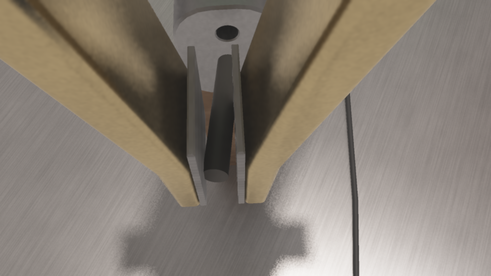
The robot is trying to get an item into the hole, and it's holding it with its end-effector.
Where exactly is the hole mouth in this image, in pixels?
(227,33)
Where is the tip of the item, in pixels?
(228,62)
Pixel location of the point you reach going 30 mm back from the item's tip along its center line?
(216,164)
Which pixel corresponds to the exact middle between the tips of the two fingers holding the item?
(221,157)
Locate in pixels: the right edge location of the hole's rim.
(238,33)
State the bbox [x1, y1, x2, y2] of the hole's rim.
[216, 26, 238, 40]
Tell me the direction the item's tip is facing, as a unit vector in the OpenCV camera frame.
[0.06, -0.82, 0.57]
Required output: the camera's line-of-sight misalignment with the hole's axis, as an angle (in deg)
50°
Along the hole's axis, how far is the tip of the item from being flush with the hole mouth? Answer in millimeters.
11 mm
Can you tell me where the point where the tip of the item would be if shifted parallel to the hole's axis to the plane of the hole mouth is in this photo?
(227,28)
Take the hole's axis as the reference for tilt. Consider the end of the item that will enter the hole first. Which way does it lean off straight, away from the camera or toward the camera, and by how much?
Away from the camera, 8°
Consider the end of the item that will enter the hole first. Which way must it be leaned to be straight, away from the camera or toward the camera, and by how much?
Toward the camera, 8°
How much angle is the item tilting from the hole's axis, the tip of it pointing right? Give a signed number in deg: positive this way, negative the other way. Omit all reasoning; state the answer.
7
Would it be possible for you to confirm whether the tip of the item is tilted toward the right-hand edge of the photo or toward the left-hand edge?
It is tilted toward the right-hand edge.
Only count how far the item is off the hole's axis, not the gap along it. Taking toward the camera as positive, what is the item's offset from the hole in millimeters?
2 mm
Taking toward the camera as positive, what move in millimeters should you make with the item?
-2 mm
